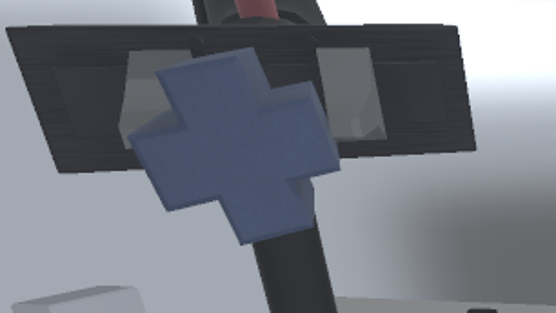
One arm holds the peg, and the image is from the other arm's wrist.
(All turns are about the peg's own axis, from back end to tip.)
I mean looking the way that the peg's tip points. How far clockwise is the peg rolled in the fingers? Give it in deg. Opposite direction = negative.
10
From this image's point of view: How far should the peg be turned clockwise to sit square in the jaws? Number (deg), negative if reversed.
10
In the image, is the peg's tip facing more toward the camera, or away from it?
Toward
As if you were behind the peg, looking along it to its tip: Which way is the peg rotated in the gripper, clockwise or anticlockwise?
Clockwise
